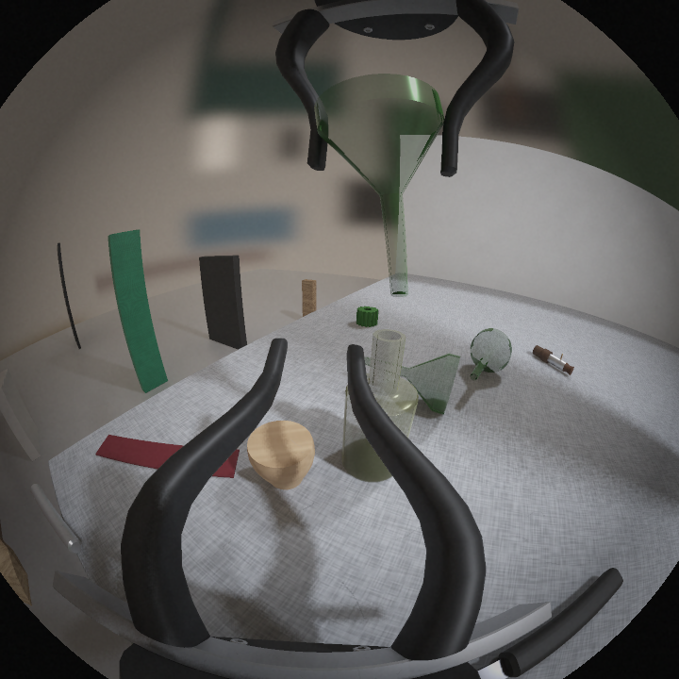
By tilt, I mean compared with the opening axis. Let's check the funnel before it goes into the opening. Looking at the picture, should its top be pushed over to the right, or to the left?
Right

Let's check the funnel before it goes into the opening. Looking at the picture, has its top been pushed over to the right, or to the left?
Left

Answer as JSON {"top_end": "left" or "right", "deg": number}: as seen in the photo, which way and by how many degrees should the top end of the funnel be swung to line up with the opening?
{"top_end": "right", "deg": 7.9}

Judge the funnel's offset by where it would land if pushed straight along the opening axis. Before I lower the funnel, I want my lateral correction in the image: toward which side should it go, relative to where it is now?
The left.

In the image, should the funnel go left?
Yes

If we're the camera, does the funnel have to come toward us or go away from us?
away from us

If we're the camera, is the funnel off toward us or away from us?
toward us
